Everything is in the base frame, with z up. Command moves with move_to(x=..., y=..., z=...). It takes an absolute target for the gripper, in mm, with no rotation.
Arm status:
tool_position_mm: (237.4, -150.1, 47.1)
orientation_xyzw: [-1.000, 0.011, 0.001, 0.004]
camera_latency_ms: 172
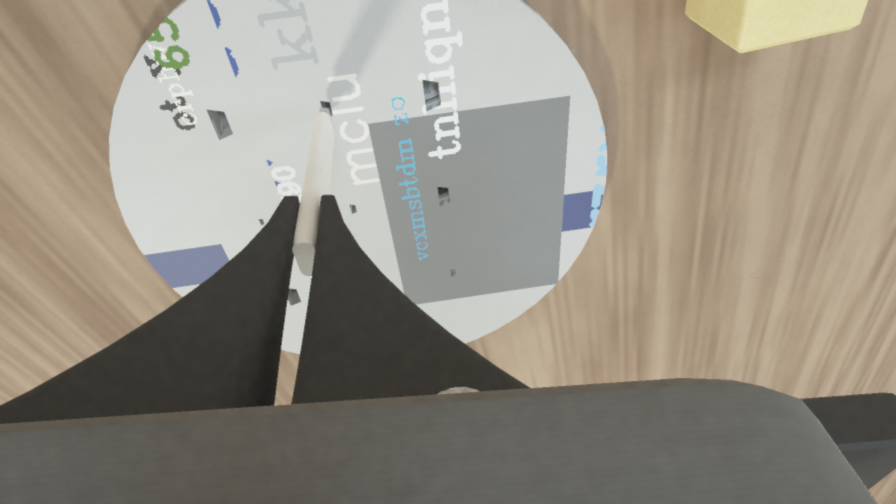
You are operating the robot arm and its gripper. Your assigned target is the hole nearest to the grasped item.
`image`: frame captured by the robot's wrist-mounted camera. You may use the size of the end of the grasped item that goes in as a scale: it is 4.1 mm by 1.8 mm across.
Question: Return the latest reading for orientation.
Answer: [-1.000, 0.011, 0.001, 0.004]

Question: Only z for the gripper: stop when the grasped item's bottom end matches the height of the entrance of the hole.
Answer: move_to(x=237.4, y=-150.1, z=44.4)
